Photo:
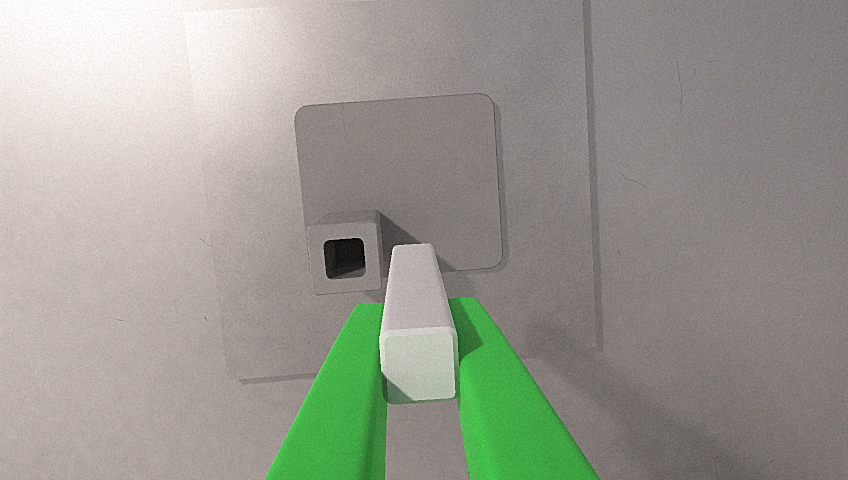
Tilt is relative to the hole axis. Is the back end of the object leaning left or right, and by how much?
Left, 2°
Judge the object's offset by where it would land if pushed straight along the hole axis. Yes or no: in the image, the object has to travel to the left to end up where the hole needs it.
Yes
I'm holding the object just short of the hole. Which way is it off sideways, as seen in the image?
Right.
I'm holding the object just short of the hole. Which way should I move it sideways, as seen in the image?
Left.
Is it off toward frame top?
Yes
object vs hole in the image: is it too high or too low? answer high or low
high
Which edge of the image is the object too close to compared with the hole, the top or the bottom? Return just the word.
top
